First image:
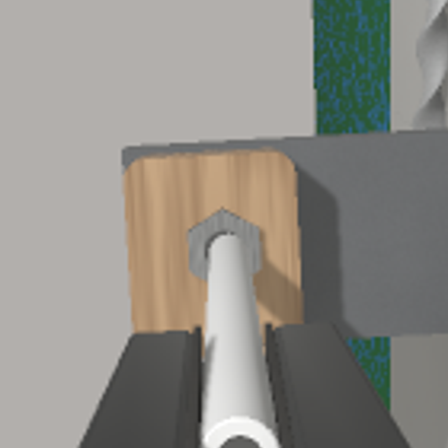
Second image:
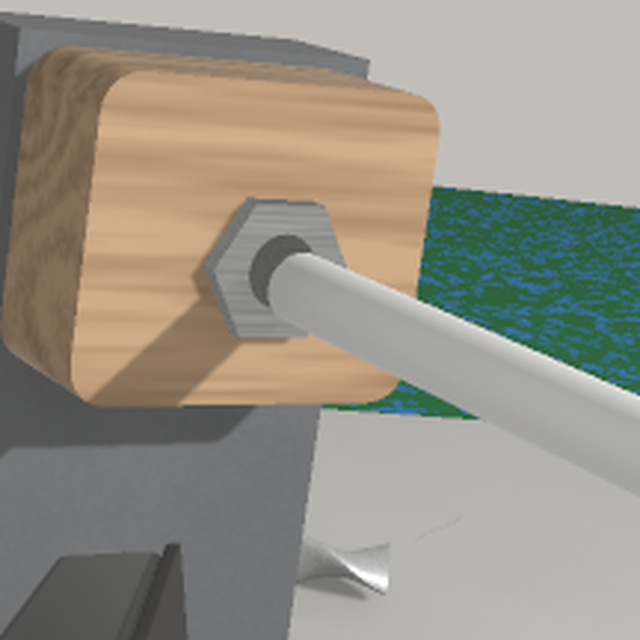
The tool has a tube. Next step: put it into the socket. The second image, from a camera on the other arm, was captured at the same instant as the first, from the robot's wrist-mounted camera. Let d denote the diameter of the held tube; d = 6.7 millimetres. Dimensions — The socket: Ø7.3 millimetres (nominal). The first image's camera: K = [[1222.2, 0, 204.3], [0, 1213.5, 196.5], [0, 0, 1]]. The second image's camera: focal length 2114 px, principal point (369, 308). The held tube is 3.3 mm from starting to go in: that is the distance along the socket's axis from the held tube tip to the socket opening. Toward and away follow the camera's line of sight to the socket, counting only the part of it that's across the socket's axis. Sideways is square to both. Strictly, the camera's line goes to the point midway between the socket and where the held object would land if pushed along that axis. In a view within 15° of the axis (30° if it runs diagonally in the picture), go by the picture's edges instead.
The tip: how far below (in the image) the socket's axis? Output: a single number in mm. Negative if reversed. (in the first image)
0
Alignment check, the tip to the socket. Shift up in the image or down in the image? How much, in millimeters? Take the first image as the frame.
0 mm
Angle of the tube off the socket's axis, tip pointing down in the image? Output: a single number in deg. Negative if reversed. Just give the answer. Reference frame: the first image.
-1
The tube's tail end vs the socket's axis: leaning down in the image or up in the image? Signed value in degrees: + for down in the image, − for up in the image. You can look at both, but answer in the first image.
1
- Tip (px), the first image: (228, 253)
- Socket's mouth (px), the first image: (224, 250)
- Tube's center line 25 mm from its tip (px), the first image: (230, 275)
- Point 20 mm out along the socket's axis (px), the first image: (224, 266)
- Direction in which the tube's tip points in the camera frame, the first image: [0.01, -0.10, 1.00]
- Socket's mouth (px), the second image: (282, 272)
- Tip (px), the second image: (299, 288)
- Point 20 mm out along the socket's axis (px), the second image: (398, 324)
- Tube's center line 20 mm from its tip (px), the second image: (416, 342)
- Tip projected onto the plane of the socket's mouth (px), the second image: (281, 279)
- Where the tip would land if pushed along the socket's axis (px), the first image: (228, 250)
